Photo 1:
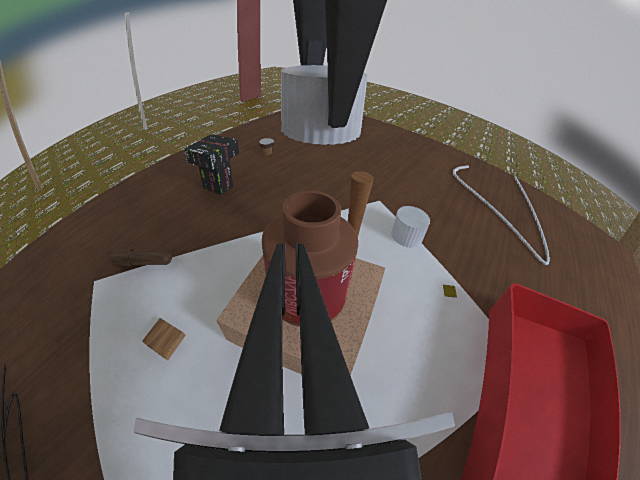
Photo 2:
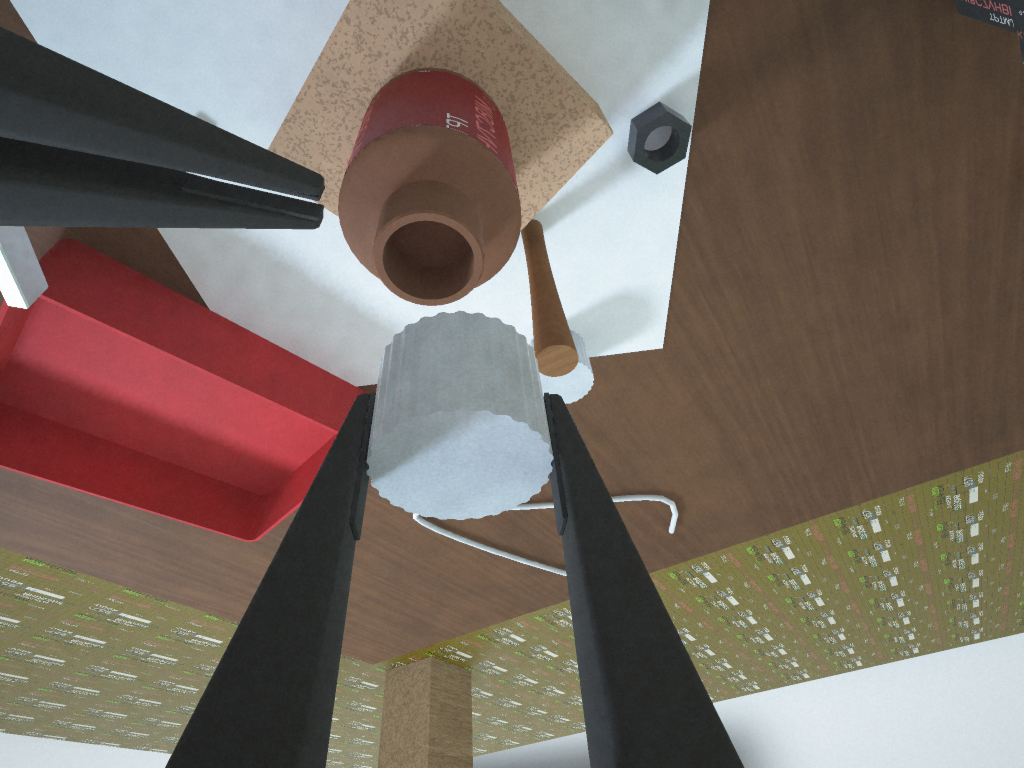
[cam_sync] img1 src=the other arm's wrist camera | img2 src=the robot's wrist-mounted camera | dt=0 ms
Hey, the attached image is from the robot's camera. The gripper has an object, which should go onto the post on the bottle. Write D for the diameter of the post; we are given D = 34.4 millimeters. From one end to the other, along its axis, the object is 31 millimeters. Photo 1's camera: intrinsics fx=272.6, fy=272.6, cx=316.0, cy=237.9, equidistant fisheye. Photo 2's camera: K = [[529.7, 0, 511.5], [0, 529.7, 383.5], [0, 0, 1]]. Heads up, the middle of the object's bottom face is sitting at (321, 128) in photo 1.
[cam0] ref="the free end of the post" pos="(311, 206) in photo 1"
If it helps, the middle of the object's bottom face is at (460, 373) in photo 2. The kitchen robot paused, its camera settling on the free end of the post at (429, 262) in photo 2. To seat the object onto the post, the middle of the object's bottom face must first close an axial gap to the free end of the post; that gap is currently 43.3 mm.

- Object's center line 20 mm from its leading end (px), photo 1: (323, 92)
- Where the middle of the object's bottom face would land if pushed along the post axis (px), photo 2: (459, 278)
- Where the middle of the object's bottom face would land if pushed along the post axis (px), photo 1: (316, 196)
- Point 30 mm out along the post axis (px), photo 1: (313, 160)
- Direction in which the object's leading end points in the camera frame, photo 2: [-0.08, -0.71, 0.70]
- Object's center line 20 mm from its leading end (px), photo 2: (461, 432)
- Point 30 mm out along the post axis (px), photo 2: (424, 323)
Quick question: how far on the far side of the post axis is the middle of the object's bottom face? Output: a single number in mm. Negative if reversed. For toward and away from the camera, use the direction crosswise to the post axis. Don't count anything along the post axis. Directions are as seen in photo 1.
11
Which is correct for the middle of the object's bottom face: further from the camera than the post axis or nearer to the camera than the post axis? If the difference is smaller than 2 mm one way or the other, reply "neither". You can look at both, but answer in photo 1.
Further
